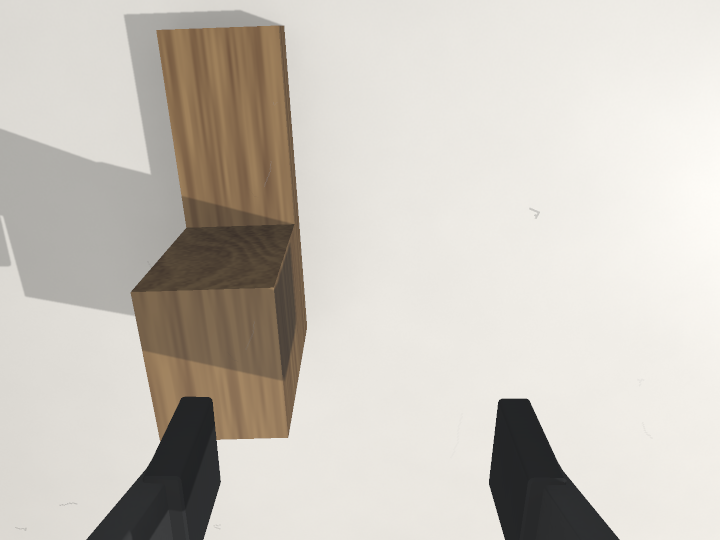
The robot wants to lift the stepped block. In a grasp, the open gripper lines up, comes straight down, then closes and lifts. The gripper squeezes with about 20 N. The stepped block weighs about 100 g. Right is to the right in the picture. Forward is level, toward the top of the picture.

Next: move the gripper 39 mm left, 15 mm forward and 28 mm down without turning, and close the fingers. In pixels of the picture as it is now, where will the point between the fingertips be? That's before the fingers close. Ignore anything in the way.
[216, 332]

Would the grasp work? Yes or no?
Yes
